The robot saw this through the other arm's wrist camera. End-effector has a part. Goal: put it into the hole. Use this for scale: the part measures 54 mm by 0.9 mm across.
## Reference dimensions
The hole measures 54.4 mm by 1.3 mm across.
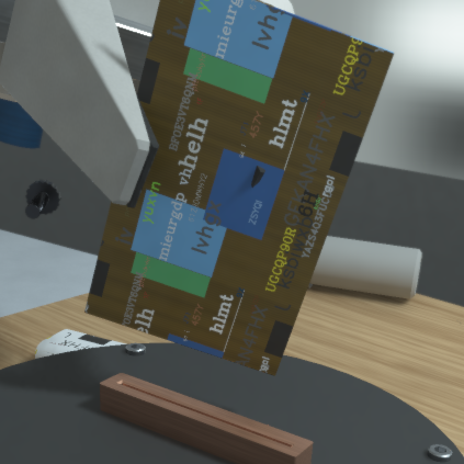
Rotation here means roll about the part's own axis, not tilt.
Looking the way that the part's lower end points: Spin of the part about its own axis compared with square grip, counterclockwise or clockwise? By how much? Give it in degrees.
31.9° clockwise
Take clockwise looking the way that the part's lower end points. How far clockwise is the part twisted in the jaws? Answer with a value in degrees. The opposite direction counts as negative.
+31.9
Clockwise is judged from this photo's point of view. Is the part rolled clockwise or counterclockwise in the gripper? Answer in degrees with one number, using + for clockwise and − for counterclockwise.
+31.9
